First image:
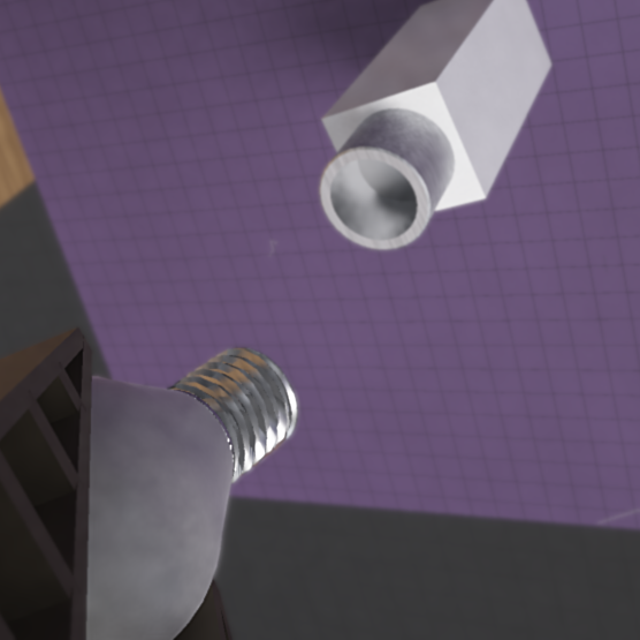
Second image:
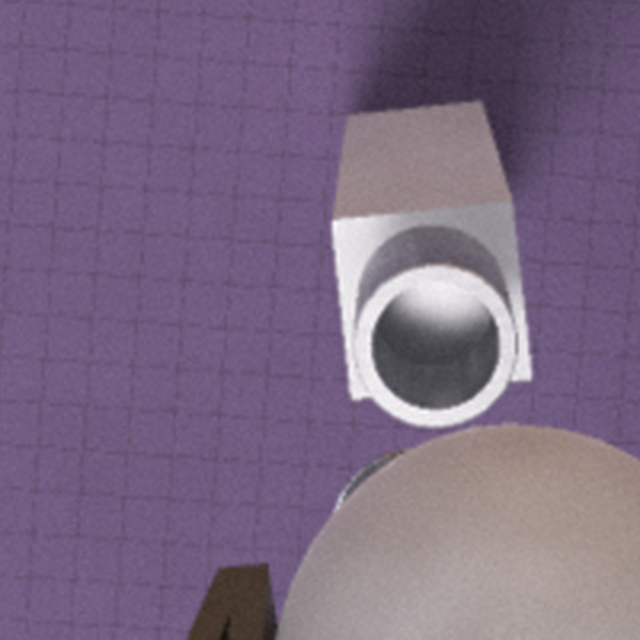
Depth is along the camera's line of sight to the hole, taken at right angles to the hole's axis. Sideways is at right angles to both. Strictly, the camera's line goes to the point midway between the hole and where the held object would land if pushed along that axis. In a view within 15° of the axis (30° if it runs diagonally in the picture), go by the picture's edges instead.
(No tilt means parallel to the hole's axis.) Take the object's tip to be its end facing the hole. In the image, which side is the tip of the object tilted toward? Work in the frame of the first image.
Right
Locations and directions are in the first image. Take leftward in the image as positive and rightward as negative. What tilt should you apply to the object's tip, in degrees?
15°
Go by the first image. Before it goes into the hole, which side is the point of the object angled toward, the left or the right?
It's angled toward the right.
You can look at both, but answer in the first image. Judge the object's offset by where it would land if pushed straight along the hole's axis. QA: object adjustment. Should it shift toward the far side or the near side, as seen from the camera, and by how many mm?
Near side, 4.3 mm
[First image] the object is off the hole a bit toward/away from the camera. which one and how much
away, 4.3 mm
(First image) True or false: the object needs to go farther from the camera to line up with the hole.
False
